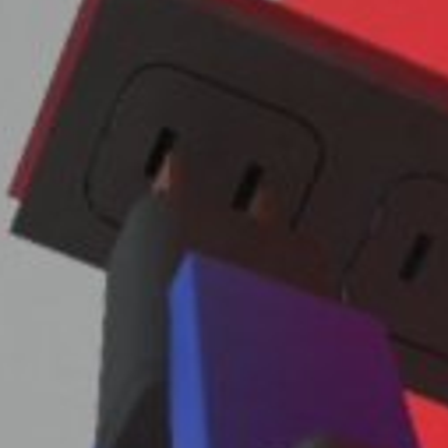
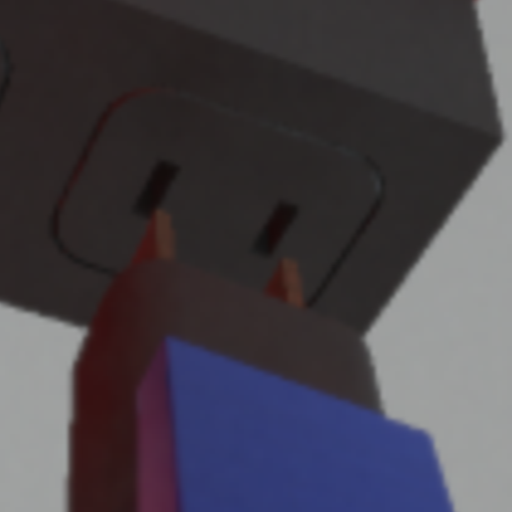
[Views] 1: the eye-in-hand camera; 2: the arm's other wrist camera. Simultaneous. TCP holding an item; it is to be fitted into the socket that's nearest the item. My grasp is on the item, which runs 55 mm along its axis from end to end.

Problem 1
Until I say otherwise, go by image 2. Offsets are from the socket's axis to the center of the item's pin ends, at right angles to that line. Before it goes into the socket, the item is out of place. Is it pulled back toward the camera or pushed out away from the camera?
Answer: Pulled back
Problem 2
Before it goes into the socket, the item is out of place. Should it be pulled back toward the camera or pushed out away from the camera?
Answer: Pushed out
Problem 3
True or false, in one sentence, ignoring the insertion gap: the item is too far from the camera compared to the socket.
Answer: False, it is not too far from the camera.
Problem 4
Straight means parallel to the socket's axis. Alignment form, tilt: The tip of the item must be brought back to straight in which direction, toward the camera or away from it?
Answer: The tip must be brought back 14° toward the camera.
